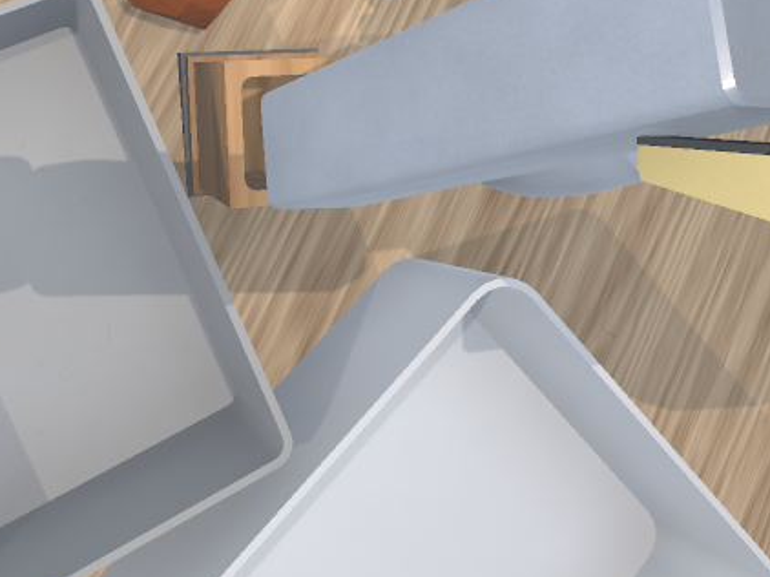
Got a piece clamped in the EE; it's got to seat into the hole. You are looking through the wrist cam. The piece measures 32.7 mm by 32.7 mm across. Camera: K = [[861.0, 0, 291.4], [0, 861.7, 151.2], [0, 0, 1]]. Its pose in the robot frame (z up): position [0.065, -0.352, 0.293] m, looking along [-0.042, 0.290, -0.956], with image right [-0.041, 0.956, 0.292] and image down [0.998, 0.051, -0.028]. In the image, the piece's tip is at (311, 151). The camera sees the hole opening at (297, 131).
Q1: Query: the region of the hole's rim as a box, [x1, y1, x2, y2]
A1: [240, 72, 351, 191]
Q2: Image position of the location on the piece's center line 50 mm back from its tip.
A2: (427, 115)
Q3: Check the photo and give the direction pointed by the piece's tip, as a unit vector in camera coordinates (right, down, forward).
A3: [-0.53, 0.17, 0.83]
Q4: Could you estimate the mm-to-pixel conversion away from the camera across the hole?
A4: 3.2
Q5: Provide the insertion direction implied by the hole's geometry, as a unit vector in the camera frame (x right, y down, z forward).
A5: [-0.30, -0.09, 0.95]
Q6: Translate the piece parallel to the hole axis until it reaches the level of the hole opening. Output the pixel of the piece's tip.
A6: (302, 148)
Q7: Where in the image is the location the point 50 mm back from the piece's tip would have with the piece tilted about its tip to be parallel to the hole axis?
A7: (381, 171)
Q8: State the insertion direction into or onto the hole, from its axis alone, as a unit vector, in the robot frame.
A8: [-0.12, -0.01, -0.99]
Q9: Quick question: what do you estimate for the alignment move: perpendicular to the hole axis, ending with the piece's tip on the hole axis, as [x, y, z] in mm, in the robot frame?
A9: [-5.0, -1.8, 0.6]
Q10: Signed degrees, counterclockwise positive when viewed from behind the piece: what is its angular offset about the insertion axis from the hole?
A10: -4.0
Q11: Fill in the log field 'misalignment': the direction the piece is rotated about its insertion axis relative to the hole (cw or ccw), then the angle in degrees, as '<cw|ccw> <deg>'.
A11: cw 4.0
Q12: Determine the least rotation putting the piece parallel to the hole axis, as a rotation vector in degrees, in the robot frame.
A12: [14, 16, -2]
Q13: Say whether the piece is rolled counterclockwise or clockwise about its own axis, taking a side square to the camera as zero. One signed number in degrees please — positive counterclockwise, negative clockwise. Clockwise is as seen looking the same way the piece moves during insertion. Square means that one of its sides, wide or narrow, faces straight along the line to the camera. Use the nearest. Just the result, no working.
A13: -15.3
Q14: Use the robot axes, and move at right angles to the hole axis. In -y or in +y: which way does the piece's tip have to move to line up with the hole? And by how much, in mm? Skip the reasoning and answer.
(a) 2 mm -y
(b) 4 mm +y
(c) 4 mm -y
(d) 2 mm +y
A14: a
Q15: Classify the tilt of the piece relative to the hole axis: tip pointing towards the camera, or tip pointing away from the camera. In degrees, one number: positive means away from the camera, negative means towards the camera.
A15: -11.4
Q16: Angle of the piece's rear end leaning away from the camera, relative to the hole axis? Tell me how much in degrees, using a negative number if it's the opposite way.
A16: 11.4
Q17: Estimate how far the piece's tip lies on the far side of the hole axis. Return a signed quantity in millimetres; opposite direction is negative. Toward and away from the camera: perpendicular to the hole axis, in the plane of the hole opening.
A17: 3
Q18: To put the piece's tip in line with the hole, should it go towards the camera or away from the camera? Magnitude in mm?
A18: Towards, 3 mm
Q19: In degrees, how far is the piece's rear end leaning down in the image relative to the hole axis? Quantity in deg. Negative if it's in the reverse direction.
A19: -18.0
